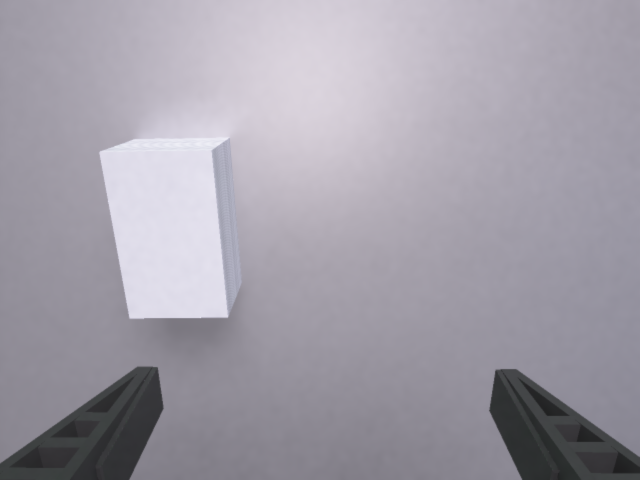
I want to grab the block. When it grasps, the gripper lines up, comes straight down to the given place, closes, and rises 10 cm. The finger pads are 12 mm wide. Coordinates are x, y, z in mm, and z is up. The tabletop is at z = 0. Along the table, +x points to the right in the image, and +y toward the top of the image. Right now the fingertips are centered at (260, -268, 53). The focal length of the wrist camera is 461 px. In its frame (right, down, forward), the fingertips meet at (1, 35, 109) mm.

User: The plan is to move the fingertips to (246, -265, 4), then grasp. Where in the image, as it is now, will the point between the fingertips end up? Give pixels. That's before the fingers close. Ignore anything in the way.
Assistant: (286, 286)

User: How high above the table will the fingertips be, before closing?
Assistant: 4 mm

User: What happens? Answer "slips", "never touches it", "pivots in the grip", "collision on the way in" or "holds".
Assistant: collision on the way in

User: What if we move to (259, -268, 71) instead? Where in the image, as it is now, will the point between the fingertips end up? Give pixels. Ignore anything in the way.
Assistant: (325, 446)

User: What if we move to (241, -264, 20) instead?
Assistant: (266, 307)

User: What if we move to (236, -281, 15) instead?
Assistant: (252, 347)

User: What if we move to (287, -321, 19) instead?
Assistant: (403, 453)

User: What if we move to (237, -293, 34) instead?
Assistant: (250, 418)

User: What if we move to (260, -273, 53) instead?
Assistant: (325, 407)

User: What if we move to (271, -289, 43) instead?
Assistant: (368, 429)
